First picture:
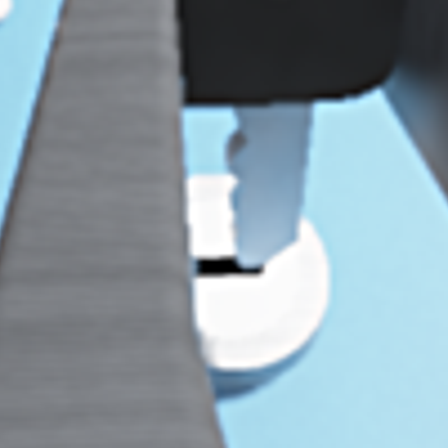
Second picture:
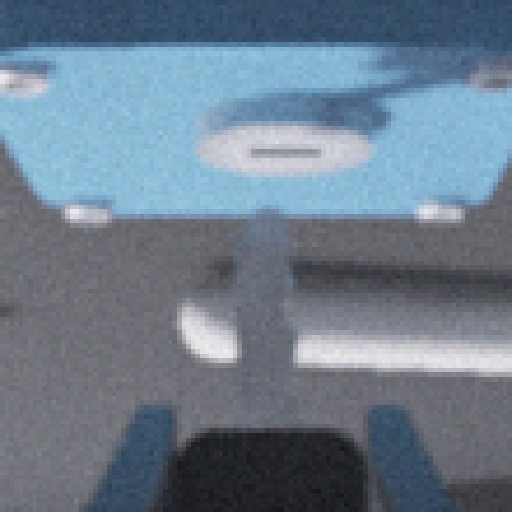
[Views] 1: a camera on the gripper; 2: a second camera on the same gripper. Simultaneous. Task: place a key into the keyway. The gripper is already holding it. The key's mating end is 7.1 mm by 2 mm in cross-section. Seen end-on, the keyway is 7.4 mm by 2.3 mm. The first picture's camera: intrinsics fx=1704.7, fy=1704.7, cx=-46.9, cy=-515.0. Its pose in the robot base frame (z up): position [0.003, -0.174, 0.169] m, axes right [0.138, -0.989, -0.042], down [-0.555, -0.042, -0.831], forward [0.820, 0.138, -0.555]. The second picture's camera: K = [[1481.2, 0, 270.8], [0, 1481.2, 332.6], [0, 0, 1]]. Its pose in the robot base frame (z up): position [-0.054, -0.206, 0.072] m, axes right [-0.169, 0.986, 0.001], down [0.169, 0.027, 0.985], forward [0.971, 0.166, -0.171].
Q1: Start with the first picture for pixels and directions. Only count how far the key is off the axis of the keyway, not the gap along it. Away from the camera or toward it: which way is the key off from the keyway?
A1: toward
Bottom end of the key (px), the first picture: [252, 254]
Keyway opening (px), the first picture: [223, 266]
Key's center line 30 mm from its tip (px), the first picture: [273, 21]
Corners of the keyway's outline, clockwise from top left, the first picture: [180, 257], [262, 251], [267, 276], [184, 281]
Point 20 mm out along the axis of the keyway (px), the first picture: [234, 125]
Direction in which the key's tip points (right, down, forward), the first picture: [0.05, 0.83, 0.56]
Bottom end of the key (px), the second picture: [269, 210]
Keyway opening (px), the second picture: [284, 151]
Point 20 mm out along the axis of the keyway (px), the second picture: [285, 342]
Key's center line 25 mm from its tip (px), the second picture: [270, 459]
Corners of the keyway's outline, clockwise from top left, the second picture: [248, 148], [320, 148], [320, 154], [249, 154]
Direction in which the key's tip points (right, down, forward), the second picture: [0.00, -0.98, 0.17]
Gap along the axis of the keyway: 0.72 cm
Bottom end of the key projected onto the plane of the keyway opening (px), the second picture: [269, 141]
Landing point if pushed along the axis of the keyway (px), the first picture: [248, 302]
